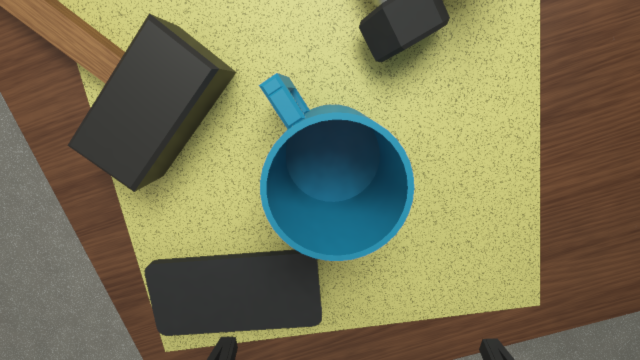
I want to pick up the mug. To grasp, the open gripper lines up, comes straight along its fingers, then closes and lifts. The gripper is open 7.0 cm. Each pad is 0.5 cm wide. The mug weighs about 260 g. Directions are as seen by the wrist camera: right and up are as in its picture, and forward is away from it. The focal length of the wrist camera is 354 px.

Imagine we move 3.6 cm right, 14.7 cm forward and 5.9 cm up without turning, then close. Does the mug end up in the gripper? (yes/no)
yes

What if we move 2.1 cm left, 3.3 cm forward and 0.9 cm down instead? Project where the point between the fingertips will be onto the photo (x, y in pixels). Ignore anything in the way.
(294, 327)

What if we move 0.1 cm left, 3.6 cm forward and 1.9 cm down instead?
(346, 348)
